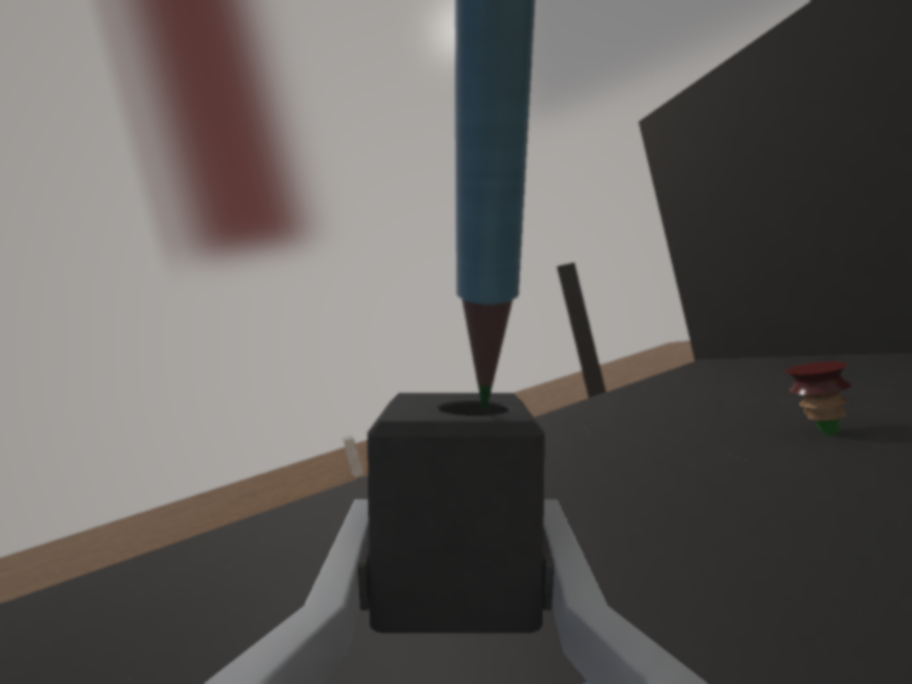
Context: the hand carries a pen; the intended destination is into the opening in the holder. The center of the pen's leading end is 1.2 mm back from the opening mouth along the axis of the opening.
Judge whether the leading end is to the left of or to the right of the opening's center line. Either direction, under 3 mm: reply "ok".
ok
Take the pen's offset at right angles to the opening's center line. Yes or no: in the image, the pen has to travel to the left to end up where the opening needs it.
Yes
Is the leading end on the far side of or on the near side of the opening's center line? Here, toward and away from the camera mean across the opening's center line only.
near side
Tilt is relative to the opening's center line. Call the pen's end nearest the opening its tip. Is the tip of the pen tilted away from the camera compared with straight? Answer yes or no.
yes
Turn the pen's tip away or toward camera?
toward
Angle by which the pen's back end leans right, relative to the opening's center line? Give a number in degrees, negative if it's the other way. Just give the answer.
1
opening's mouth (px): (474, 407)
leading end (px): (484, 407)
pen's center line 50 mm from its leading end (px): (491, 113)
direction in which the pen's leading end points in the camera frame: [0.01, 0.90, 0.43]
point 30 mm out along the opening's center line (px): (474, 256)
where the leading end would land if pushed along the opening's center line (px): (484, 413)
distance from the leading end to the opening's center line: 5.7 mm
